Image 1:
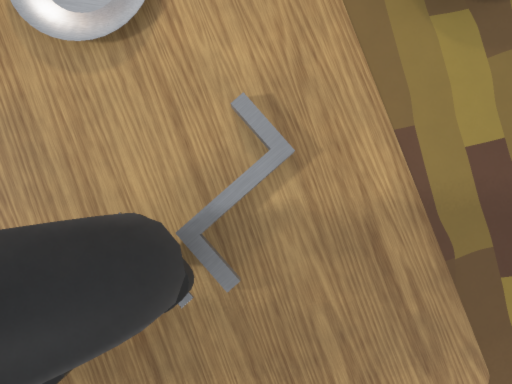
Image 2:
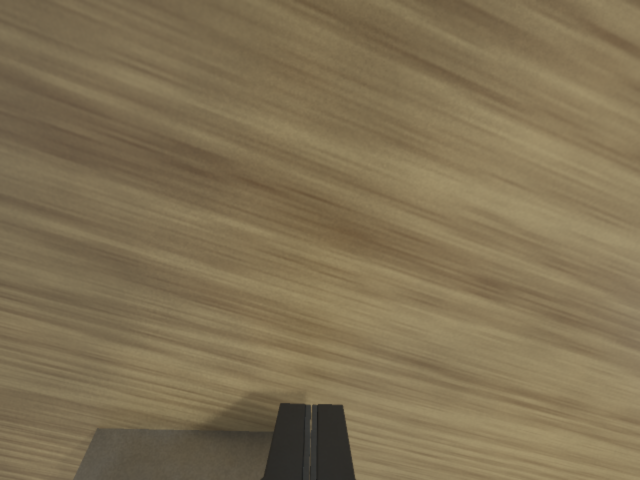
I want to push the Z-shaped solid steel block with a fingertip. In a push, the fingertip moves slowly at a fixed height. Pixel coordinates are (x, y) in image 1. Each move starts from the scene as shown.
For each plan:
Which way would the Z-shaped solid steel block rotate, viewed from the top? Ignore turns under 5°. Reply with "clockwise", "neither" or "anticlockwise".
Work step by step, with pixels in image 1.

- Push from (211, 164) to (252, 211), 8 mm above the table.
Center of mass: (235, 192)
The line of the push goes through the center of mass.
That leaves almost no lever to turn it.
Answer: neither

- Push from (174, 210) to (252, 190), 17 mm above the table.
Center of mass: (235, 192)
Looking along the push, its line passes 3 mm right of the center of mass.
The fingertip meets that side 63° from head-on, so it slides along it, and the force ends up right of the center of mass.
That turns it counterclockwise.
Answer: anticlockwise

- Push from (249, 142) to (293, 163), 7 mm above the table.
Center of mass: (235, 192)
Looking along the push, its line passes 49 mm left of the center of mass.
Pushing on the left turns it clockwise.
Answer: clockwise

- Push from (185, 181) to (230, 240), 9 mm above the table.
Center of mass: (235, 192)
Looking along the push, its line passes 32 mm right of the center of mass.
Pushing on the right turns it counterclockwise.
Answer: anticlockwise

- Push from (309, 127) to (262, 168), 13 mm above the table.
Center of mass: (235, 192)
The line of the push goes through the center of mass.
That leaves almost no lever to turn it.
Answer: neither

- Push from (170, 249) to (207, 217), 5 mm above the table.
Center of mass: (235, 192)
The line of the push goes through the center of mass.
That leaves almost no lever to turn it.
Answer: neither

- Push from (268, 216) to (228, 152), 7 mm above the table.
Center of mass: (235, 192)
Looking along the push, its line passes 15 mm right of the center of mass.
Pushing on the right turns it counterclockwise.
Answer: anticlockwise

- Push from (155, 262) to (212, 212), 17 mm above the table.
Center of mass: (235, 192)
The line of the push goes through the center of mass.
That leaves almost no lever to turn it.
Answer: neither
